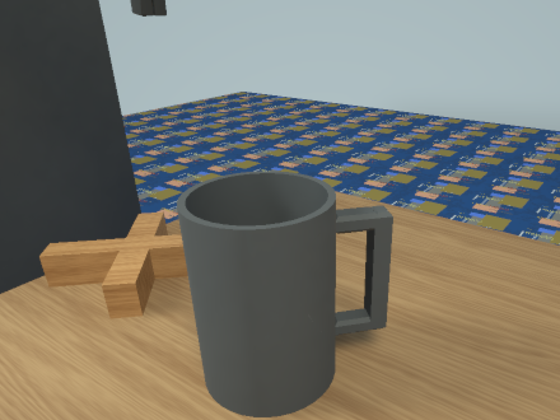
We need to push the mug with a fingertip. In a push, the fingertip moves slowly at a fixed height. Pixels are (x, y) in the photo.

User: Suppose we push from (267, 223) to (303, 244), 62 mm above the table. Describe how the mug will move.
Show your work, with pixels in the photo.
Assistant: In the photo, it goes mostly right.
The center of mass is at (278, 297). Projected to the push's height, it's at (276, 266).
The push's line passes above the center of mass.
Pushing right, above the center of mass, turns it clockwise.
Answer: It slides, and turns clockwise by about 20° (seen from above).
